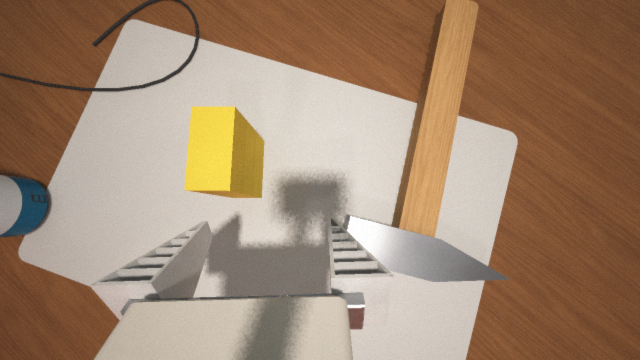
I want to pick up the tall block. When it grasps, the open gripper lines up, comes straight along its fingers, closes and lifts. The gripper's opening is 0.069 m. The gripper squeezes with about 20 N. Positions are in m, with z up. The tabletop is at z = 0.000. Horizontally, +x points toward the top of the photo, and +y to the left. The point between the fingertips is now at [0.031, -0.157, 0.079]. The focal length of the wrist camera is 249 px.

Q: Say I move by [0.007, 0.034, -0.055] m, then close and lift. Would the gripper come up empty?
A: Yes
